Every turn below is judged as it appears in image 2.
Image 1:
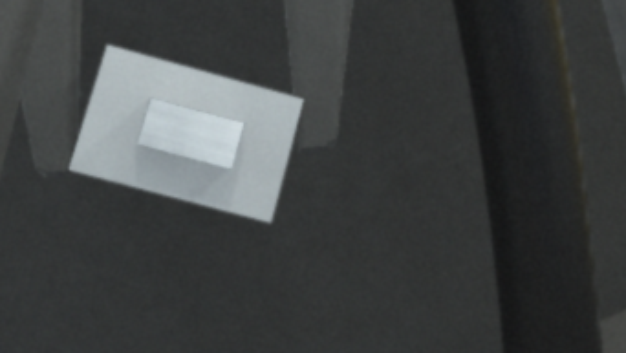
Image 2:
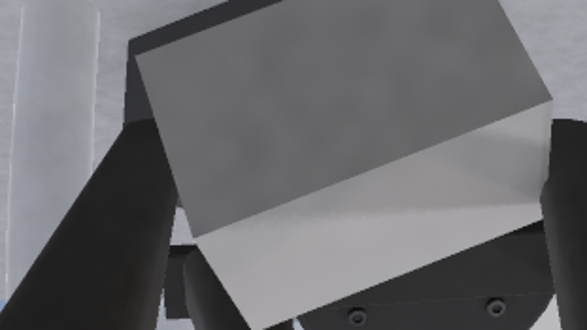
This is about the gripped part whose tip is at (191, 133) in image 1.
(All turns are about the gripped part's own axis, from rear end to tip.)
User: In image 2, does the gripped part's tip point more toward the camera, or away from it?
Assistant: Away
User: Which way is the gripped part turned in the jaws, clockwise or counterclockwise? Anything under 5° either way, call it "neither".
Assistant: Counterclockwise
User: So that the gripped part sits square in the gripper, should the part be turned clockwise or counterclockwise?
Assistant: Clockwise
